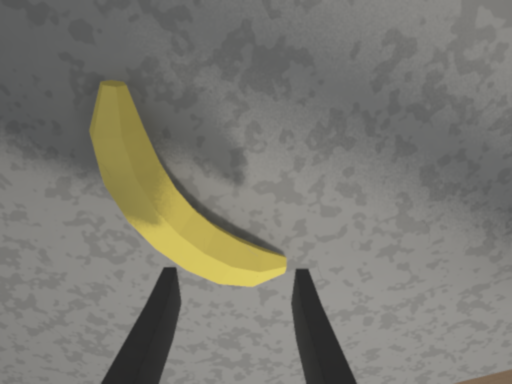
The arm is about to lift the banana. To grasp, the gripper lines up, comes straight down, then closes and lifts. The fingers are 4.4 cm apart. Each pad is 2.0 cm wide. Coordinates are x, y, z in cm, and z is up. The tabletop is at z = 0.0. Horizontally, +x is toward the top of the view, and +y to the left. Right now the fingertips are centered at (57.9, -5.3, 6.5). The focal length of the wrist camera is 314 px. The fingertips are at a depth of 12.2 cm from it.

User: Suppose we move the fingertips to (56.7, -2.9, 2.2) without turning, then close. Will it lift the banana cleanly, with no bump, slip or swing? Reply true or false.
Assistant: false

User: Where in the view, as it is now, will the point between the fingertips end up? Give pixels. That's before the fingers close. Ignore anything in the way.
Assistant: (193, 237)
